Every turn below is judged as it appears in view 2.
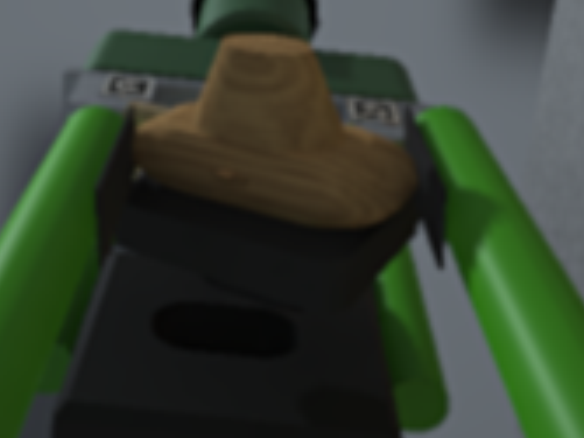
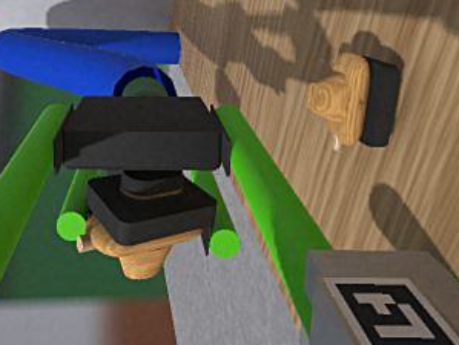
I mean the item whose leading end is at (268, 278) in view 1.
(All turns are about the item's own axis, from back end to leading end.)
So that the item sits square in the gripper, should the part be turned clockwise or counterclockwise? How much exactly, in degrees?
Clockwise, 30°

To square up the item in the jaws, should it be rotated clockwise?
Yes

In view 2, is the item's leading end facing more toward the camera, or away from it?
Toward
